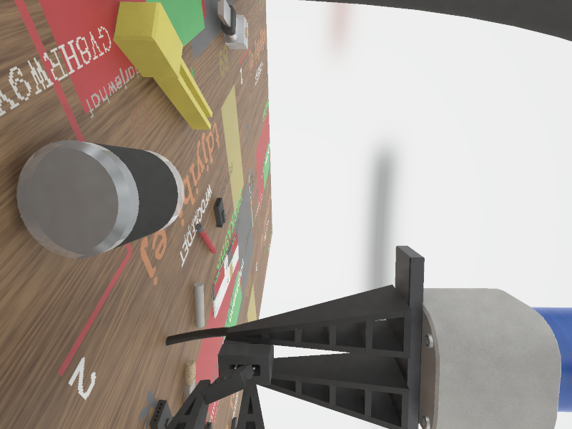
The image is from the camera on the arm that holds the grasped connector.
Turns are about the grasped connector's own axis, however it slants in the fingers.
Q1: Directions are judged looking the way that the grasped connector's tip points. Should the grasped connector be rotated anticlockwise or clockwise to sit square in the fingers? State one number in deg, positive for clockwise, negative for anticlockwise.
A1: 22

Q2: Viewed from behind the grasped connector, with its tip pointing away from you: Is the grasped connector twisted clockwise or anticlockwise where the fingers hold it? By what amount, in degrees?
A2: 22° anticlockwise

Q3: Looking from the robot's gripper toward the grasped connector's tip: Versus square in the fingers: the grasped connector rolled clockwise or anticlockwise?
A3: anticlockwise

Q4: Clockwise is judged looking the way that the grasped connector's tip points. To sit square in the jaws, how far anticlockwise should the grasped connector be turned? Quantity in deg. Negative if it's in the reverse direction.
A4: -22
